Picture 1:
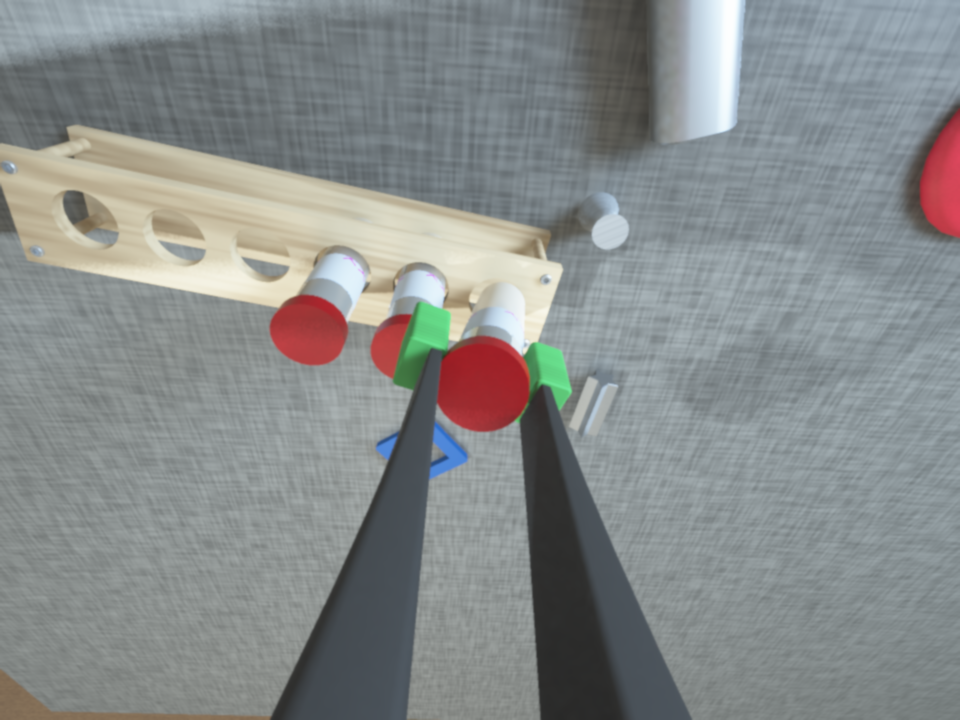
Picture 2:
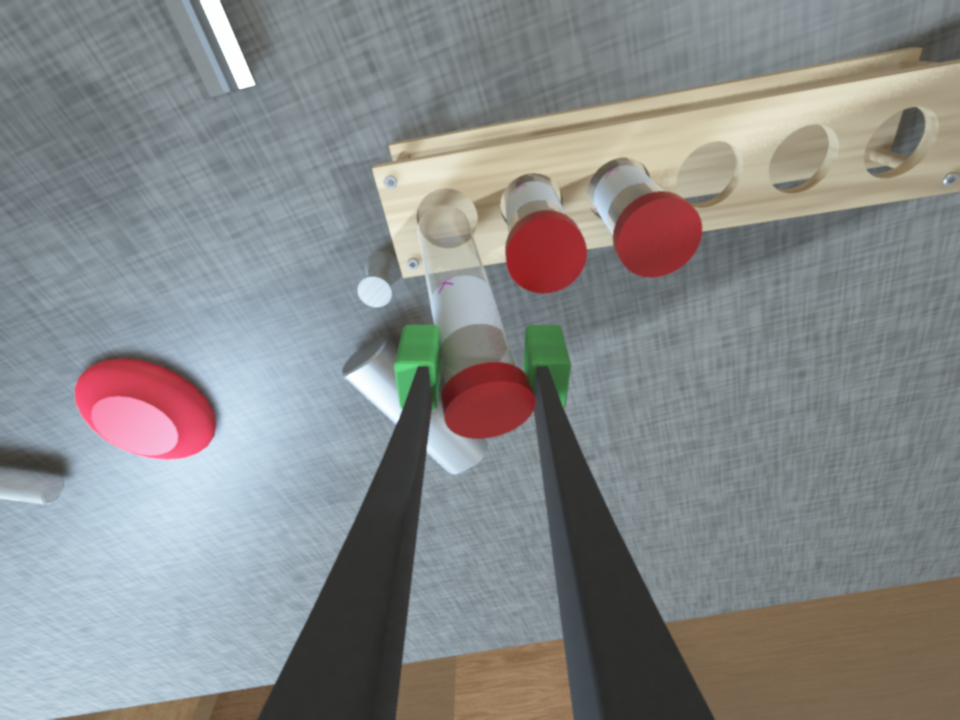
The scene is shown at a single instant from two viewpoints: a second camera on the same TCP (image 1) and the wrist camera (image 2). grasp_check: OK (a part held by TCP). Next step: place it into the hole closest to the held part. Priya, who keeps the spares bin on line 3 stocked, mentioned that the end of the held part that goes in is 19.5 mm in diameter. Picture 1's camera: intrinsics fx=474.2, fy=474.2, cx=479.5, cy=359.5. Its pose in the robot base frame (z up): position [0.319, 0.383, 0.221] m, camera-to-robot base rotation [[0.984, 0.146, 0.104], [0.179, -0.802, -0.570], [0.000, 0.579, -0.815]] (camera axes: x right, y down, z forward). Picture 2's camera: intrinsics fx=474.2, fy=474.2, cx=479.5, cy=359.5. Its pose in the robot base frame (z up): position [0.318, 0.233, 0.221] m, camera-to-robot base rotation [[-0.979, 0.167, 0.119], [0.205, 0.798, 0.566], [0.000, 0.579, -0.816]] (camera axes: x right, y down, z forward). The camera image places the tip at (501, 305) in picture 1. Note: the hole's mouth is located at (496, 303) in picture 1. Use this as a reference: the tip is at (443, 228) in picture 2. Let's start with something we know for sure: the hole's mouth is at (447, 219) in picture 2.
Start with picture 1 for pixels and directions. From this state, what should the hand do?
Tilt the part's rear end 4 deg right and 16 deg to the far side, pivoting on its tip. Move the part 2.0 mm left. Then push it straight in.

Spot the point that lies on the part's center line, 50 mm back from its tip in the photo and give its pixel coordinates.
(492, 342)

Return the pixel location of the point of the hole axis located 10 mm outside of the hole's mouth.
(496, 315)

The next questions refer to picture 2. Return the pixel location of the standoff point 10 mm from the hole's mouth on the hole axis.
(445, 228)

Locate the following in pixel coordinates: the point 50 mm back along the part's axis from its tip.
(465, 316)

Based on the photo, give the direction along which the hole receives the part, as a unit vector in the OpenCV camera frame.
[0.00, -0.58, 0.82]

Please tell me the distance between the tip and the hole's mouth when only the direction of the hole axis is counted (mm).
4.0 mm

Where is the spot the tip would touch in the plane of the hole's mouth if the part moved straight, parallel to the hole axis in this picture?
(443, 224)

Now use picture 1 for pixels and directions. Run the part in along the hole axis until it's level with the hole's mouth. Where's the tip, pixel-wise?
(500, 300)

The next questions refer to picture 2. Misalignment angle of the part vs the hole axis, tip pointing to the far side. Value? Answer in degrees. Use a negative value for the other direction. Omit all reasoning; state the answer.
-9

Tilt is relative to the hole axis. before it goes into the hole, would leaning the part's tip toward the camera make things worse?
yes
